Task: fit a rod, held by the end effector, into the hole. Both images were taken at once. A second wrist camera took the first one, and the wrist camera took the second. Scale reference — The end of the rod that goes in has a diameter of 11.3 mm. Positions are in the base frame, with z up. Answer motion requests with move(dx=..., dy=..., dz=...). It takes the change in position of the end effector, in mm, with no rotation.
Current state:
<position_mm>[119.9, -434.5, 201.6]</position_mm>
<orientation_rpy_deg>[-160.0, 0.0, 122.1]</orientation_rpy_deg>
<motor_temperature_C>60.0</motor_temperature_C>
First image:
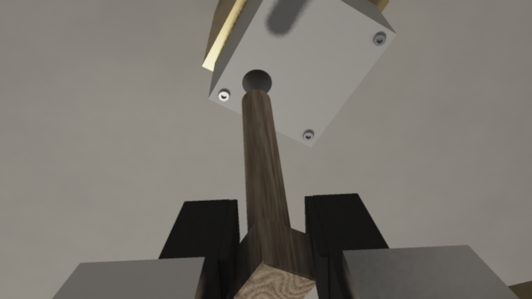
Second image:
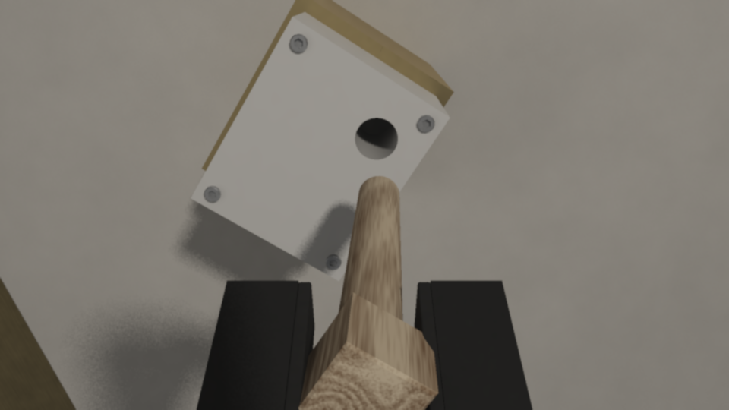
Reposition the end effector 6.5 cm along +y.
move(dx=0.0, dy=65.0, dz=0.0)
